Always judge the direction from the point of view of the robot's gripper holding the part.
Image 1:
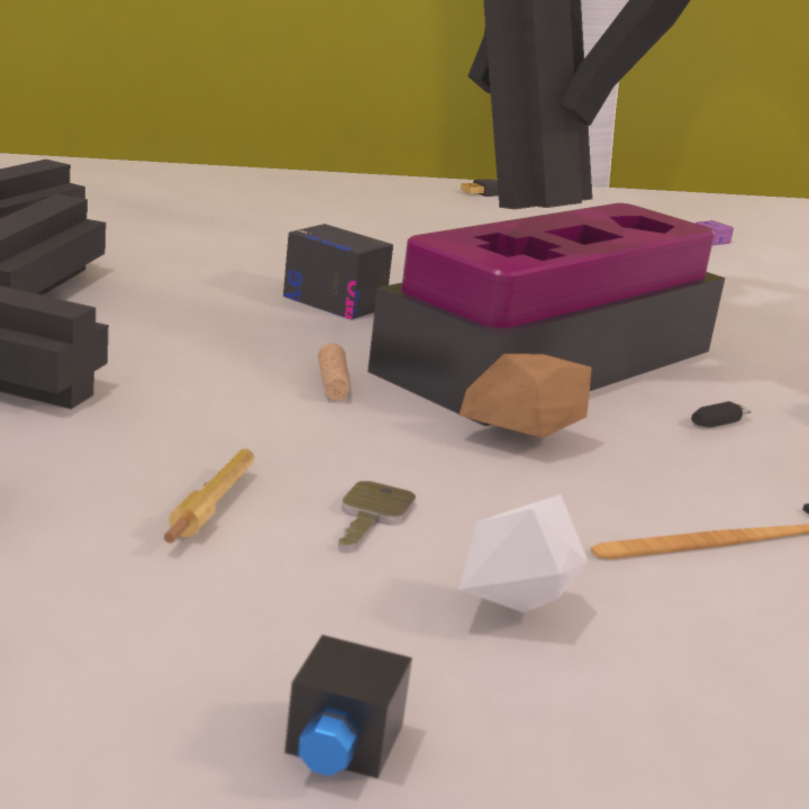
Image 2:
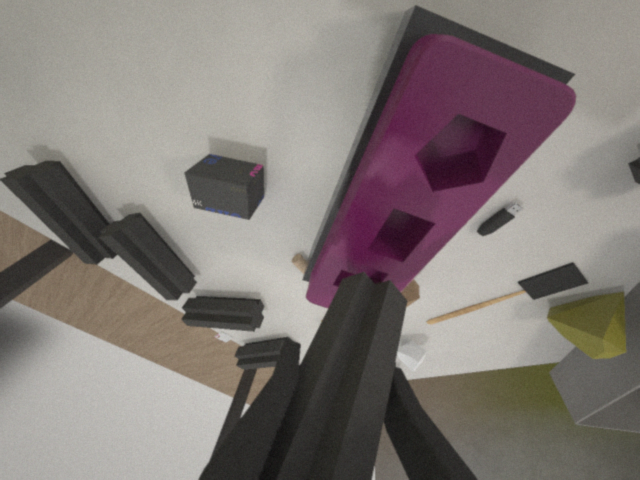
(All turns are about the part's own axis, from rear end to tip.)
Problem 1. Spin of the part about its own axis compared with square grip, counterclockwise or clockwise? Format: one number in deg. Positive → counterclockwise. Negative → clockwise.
-27
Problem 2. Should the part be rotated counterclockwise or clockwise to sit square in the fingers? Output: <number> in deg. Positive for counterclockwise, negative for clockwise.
27
